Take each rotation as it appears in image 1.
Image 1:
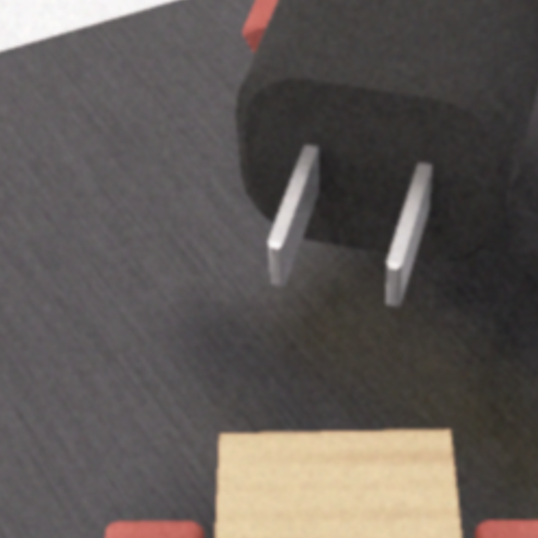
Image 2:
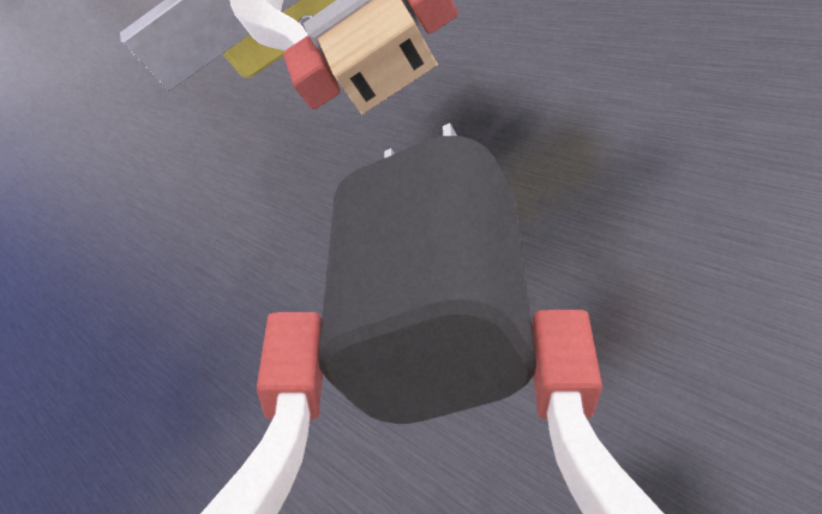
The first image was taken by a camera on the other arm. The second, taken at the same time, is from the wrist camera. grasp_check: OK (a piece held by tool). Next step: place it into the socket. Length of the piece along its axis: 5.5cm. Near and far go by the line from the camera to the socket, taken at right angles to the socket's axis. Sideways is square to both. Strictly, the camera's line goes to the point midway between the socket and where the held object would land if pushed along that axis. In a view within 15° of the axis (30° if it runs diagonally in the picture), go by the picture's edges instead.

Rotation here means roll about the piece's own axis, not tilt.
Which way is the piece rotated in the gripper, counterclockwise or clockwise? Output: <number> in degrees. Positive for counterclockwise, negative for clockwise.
-26
